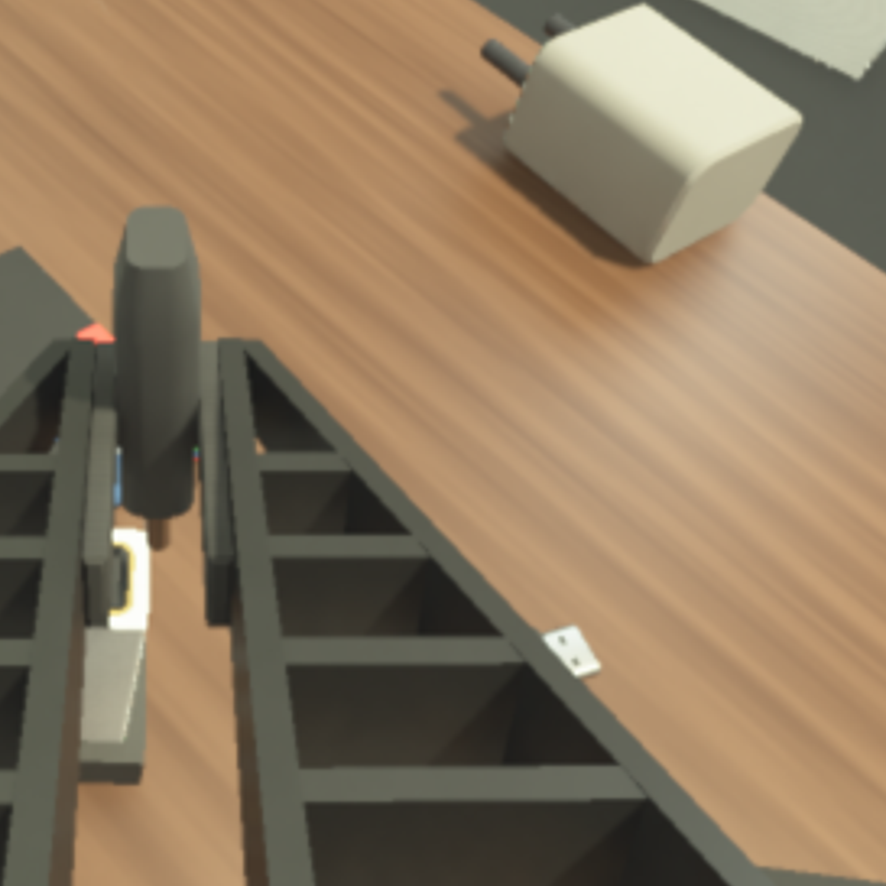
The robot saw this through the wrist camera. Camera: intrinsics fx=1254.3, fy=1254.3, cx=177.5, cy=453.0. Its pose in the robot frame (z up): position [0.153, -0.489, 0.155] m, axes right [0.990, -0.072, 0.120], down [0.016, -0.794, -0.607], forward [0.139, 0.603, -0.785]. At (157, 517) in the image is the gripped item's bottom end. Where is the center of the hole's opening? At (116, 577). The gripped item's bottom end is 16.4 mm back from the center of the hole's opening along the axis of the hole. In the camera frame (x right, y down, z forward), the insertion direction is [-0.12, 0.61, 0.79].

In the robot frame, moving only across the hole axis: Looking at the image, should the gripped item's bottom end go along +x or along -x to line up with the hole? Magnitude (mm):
2.6 mm -x
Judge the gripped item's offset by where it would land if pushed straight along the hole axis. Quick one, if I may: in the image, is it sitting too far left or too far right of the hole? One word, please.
right
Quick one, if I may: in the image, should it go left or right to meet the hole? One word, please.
left
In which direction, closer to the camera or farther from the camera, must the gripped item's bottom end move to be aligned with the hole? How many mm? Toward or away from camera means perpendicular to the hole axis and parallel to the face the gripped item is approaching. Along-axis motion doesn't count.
2.6 mm farther
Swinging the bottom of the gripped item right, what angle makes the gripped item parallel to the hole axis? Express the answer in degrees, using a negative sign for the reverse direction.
-6
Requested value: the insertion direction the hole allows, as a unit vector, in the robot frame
[0.00, 0.00, -1.00]
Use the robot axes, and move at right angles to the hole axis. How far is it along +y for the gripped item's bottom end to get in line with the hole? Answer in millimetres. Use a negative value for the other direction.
3.2
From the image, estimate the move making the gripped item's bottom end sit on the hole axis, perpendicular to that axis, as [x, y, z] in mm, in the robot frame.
[-2.6, 3.2, 0.0]
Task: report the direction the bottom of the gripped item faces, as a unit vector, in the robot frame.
[0.11, -0.01, -0.99]
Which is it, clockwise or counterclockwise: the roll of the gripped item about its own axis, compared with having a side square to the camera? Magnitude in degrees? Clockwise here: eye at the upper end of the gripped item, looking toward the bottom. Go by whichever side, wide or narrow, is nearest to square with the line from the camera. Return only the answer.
0 deg
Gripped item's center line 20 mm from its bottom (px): (157, 386)
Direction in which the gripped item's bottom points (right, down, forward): [-0.01, 0.61, 0.79]
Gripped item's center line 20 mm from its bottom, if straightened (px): (182, 387)
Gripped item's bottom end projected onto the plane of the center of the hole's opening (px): (141, 602)
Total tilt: 6 deg
